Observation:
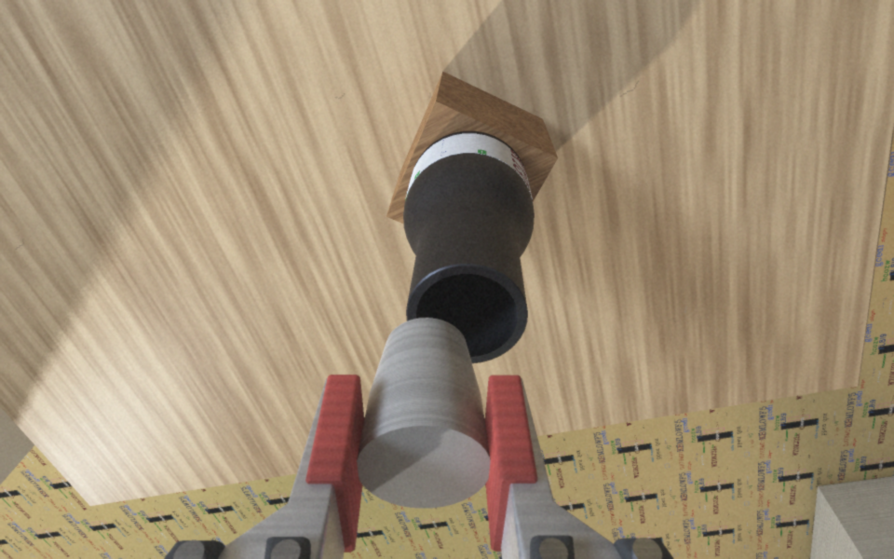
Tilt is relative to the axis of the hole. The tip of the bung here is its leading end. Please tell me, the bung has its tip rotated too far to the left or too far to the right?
Too far to the left.
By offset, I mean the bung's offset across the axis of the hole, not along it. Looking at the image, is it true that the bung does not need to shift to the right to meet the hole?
No
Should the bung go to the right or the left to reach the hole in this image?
The right
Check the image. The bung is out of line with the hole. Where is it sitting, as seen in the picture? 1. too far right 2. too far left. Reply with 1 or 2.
2
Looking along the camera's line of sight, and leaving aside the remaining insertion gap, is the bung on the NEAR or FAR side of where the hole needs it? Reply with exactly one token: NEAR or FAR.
FAR
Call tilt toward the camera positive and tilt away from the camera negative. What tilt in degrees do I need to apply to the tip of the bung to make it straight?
-5°
